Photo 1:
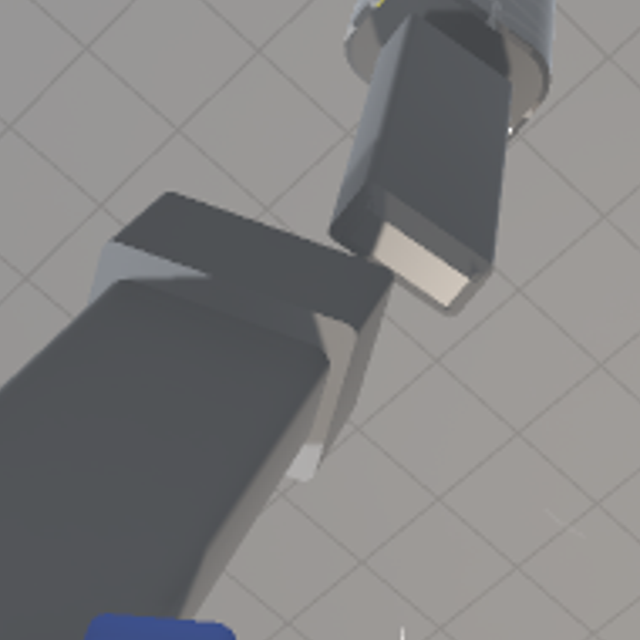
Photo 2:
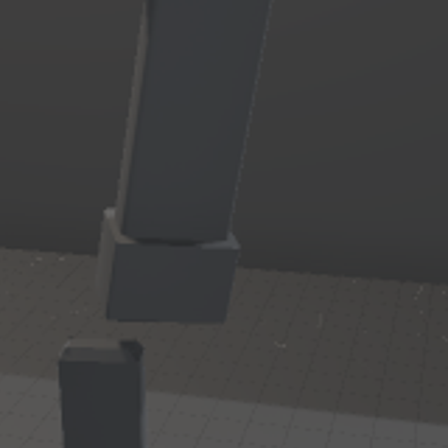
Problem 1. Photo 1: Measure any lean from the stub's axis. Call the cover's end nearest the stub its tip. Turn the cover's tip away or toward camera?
toward
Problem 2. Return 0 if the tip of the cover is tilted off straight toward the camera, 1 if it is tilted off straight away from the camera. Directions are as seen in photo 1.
1
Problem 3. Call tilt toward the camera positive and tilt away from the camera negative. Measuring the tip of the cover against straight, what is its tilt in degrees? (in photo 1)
-6°
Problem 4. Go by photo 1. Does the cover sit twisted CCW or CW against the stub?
It sits twisted 21° CCW.
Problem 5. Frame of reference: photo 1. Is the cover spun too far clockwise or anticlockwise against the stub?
anticlockwise
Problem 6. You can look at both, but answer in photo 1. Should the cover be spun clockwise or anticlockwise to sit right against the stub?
clockwise
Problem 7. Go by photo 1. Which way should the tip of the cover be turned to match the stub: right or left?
Left
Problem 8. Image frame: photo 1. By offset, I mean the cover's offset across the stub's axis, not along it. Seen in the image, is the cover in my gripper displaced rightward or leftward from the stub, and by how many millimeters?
Leftward, 8 mm
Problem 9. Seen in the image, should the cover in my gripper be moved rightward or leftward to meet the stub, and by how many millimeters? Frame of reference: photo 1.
Rightward, 8 mm
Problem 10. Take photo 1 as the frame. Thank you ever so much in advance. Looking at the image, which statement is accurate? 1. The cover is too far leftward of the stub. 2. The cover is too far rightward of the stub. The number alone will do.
1
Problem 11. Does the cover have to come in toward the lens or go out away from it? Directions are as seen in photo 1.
in
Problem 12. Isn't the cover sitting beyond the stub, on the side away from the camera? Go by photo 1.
Yes
